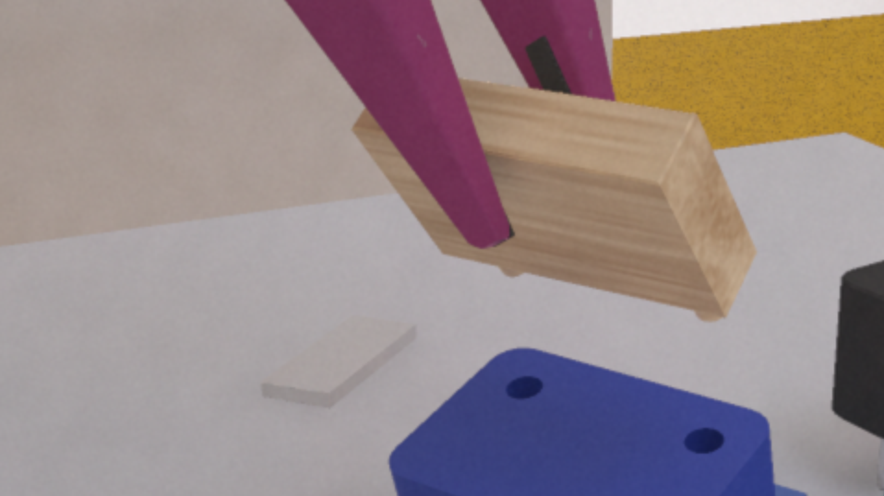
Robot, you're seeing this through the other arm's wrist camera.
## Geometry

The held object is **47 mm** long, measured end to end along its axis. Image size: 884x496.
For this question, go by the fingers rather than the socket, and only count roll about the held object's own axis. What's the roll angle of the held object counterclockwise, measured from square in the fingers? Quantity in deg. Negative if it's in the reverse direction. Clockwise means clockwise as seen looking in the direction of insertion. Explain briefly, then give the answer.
Across its leading end, its midline runs from [604, 299] to [619, 270]
Square in the fingers, that would run from [604, 299] to [619, 270]
So it's rolled about 0°
Final answer: 0

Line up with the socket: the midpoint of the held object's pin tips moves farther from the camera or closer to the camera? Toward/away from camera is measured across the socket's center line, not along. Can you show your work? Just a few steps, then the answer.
Leading end at [612, 285], socket at [611, 413]
Gap along the axis ≈ 31.3 mm
Pushed straight in, it lands at [631, 418]
Its miss has a component of 8.4 px closer to the camera
Scale that way ≈ 3.11 px/mm
Offset = 8.4 / 3.11 = 2.7 mm
Final answer: Farther

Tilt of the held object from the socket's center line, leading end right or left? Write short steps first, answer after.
Leading end at [612, 285]
30 mm back along its center line: [553, 186]
If it were straight, that would be at [590, 139]
The difference has a component of 43.2 px left
At about 5.89 px/mm, that's 43.2 / 5.89 = 7.3 mm
Its back end leans asin(7.3 / 30) = 14° that way, so its leading end points right
Final answer: Right

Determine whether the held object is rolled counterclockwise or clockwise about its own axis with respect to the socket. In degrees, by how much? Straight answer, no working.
1 deg counterclockwise

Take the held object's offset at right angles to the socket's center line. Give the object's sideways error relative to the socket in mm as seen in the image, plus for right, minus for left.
+3.9 mm

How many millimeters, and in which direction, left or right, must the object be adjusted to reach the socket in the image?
3.9 mm, left

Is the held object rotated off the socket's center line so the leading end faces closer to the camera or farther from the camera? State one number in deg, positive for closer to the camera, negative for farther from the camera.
-20

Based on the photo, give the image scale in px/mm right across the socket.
5.1

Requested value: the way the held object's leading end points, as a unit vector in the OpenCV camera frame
[0.31, 0.53, 0.79]

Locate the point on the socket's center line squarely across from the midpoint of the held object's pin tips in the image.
[590, 280]
